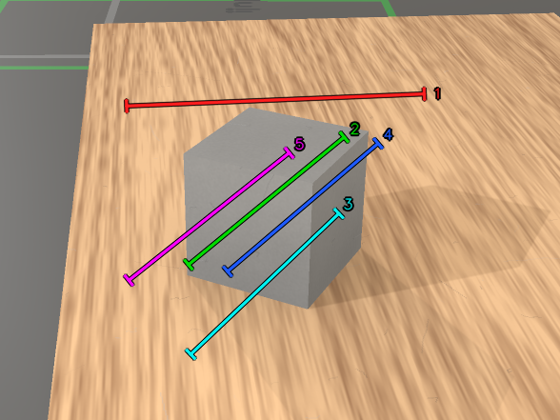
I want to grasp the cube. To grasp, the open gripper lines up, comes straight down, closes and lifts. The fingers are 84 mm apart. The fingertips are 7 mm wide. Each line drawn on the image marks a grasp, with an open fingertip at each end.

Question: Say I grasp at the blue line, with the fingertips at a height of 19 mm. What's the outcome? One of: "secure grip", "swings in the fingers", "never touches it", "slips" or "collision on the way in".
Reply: secure grip
